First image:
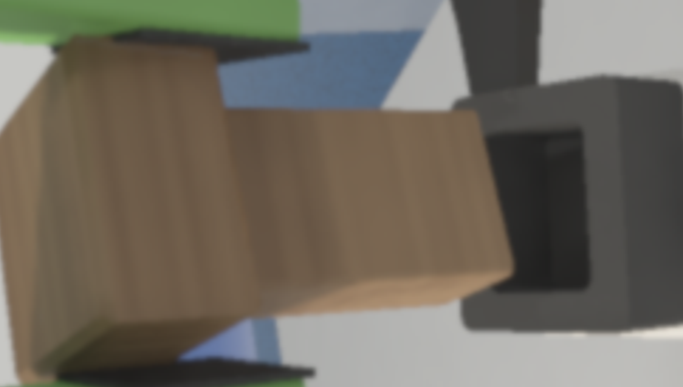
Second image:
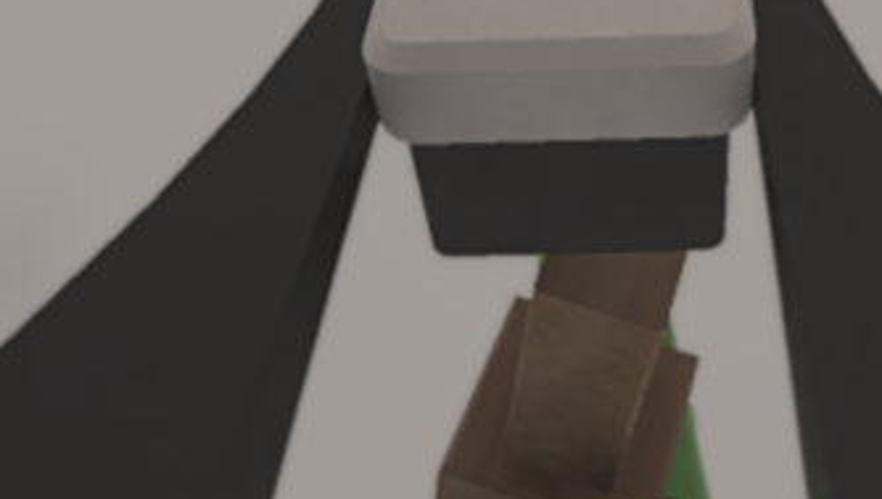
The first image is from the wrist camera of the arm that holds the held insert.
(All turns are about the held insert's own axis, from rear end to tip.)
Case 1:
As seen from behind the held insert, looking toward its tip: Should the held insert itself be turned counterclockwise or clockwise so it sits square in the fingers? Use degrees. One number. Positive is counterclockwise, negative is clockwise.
-18.4
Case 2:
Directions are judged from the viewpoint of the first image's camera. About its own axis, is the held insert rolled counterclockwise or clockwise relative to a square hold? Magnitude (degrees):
18.4° counterclockwise
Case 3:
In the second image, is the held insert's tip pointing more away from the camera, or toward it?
toward
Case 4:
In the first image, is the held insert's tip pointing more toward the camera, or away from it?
away
